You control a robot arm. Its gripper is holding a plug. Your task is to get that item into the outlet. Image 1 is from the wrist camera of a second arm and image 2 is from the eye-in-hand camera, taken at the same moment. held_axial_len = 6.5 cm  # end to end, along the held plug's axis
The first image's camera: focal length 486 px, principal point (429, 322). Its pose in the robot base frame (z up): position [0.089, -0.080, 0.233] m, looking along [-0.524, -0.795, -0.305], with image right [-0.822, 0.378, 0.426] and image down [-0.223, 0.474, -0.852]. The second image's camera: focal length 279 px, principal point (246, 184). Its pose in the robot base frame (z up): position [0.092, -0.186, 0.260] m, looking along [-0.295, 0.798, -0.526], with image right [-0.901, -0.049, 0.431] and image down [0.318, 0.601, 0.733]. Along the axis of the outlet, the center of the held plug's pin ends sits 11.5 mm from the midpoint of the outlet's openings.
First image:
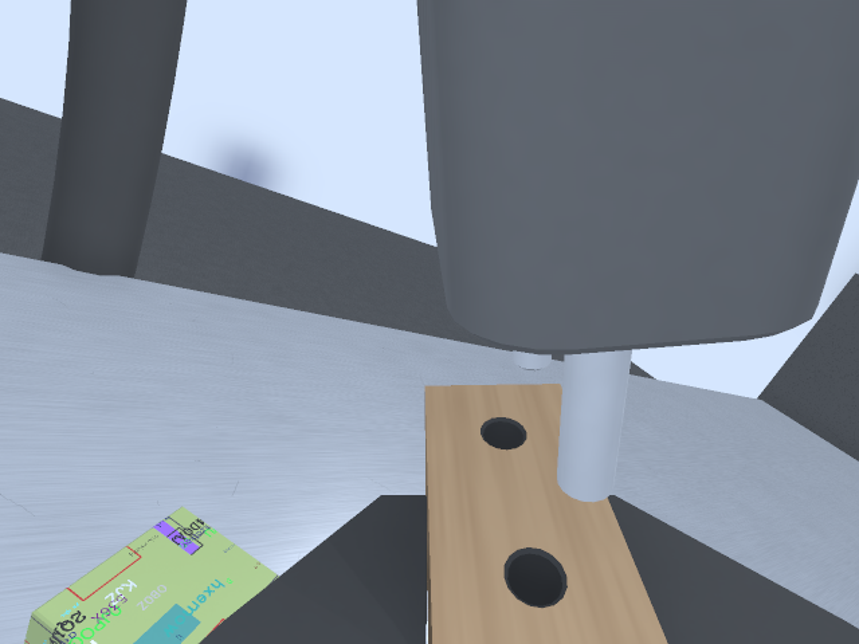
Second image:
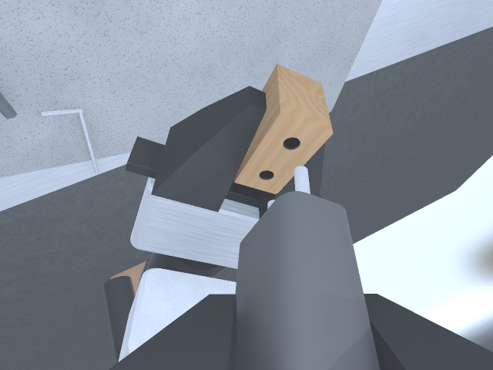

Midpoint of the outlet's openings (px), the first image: (516, 493)
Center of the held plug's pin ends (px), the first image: (553, 413)
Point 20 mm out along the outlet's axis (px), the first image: (537, 341)
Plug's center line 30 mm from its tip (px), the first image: (572, 72)
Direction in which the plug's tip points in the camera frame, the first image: [0.07, 0.89, 0.45]
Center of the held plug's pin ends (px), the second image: (286, 187)
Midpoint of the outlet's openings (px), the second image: (278, 160)
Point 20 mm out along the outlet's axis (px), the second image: (280, 206)
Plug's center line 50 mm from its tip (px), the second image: (292, 352)
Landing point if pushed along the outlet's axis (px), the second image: (284, 162)
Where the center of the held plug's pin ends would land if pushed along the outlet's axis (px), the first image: (539, 492)
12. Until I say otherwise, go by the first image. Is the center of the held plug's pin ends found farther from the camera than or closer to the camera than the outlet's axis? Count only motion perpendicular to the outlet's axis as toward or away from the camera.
Farther
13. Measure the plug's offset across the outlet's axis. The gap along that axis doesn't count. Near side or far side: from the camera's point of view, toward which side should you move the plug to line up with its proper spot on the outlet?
Near side
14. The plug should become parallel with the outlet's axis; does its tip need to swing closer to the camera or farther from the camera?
Farther
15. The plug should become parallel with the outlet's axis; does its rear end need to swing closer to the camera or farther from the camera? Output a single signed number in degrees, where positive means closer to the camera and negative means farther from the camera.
2
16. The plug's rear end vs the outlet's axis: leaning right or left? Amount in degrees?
Left, 5°
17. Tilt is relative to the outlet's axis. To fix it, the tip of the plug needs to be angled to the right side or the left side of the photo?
It needs to be angled to the left side.
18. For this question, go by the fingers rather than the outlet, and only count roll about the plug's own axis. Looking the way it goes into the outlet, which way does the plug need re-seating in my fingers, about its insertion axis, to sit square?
Counterclockwise
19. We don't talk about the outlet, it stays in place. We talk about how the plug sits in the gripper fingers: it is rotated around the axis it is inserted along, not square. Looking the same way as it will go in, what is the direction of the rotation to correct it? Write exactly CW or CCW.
CCW
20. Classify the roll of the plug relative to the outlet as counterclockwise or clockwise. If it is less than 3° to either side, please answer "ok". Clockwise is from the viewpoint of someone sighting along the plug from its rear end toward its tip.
ok
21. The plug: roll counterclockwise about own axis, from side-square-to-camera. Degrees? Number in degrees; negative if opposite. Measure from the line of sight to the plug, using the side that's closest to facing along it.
17
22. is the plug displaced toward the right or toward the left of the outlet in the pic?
toward the right
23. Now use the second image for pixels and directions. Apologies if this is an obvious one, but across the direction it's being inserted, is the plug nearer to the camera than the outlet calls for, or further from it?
further
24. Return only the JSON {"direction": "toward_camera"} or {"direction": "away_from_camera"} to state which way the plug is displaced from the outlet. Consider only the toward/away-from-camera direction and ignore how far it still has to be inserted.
{"direction": "away_from_camera"}
